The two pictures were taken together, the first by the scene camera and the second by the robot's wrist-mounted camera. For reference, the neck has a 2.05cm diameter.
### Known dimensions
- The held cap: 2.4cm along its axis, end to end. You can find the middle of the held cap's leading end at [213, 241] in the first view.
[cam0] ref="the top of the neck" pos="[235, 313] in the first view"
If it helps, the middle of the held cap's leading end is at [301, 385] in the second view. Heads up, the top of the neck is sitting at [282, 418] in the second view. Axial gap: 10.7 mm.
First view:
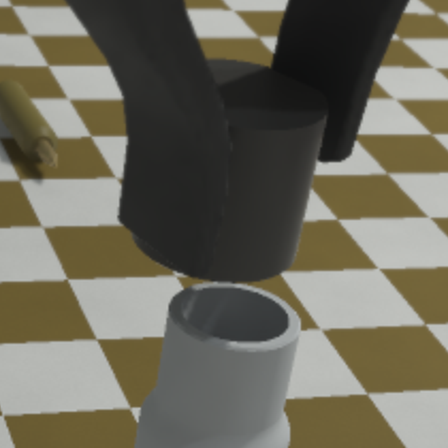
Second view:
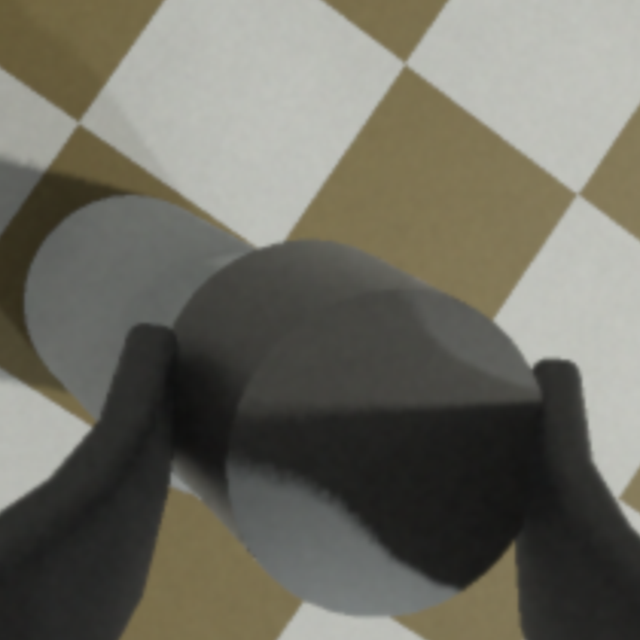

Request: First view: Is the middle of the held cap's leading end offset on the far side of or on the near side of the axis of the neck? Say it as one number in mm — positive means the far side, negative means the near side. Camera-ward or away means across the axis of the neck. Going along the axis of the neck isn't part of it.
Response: 1.5
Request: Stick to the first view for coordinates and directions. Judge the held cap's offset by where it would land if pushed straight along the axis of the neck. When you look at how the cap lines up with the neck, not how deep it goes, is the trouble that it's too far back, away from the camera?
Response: Yes
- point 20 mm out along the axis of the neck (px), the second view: [349, 470]
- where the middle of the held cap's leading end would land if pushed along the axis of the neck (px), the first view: [202, 303]
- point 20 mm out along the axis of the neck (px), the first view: [257, 195]
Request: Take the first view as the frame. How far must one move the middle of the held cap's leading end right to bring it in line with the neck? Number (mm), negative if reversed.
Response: 5.2
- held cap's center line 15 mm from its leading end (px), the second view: [354, 426]
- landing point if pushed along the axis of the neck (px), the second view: [267, 361]
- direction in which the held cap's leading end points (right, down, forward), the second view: [-0.34, -0.14, 0.93]
